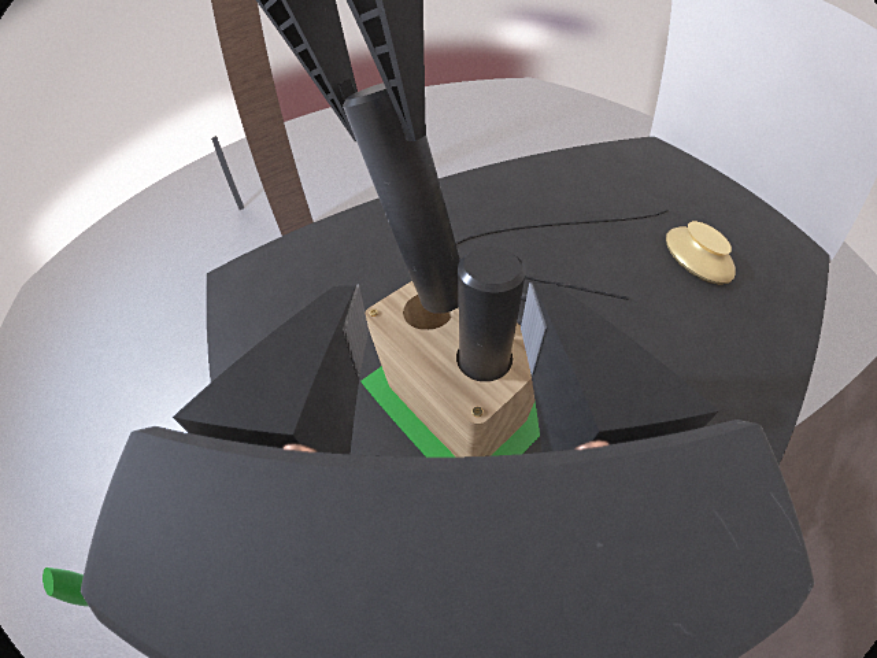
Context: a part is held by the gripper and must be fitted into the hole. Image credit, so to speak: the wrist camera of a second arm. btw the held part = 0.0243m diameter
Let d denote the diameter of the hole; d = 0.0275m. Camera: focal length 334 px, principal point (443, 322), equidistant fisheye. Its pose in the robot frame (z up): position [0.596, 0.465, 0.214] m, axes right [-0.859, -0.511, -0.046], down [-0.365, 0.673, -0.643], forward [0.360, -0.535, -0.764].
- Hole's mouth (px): (428, 310)
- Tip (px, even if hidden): (444, 297)
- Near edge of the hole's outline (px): (429, 329)
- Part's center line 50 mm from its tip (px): (417, 215)
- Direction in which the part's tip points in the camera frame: [0.22, 0.62, 0.75]
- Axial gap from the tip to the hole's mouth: 12 mm
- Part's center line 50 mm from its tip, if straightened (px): (439, 212)
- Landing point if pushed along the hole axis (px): (445, 313)

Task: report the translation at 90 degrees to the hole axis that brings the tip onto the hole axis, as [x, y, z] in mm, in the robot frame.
[9.7, 2.5, 0.0]

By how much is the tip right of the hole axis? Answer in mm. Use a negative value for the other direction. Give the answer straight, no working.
9

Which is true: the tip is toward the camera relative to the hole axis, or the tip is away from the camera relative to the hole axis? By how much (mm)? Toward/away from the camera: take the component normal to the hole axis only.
Toward, 4 mm

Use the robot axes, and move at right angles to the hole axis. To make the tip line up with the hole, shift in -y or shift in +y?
+y

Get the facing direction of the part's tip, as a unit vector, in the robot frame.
[-0.15, -0.10, -0.98]

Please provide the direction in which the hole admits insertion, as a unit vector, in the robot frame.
[0.00, 0.00, -1.00]

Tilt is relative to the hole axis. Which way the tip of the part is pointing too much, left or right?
It points too much to the right.
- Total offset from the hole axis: 10 mm
